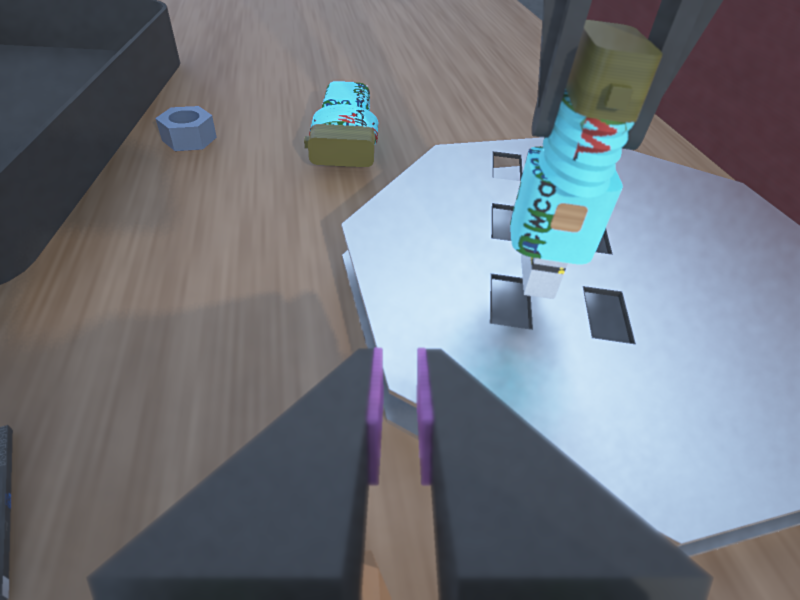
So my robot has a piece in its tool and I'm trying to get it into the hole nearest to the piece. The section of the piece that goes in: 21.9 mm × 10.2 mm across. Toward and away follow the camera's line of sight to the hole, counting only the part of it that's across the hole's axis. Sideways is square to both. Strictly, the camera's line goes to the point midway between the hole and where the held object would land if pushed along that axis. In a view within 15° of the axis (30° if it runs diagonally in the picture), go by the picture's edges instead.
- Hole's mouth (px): (510, 300)
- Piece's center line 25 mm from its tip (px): (557, 216)
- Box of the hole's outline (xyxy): [492, 274, 530, 327]
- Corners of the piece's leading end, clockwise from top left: (520, 259), (547, 263), (553, 299), (524, 294)
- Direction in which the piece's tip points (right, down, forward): [-0.09, 0.76, 0.64]
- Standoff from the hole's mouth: 10.3 mm
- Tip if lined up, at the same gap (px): (517, 279)
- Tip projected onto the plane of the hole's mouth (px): (529, 299)
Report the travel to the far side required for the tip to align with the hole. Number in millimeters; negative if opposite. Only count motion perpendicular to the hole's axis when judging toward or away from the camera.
-3.2
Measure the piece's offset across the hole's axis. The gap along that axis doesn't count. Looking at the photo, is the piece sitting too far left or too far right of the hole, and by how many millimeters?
Too far right, 6.2 mm
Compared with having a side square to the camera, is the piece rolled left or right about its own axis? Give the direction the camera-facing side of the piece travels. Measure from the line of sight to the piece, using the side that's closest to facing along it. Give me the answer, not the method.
Right
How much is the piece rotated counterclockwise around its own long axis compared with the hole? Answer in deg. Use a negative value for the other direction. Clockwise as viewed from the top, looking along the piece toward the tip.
0
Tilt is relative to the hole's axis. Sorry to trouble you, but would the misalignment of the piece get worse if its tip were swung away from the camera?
No
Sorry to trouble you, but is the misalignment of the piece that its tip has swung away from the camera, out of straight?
No
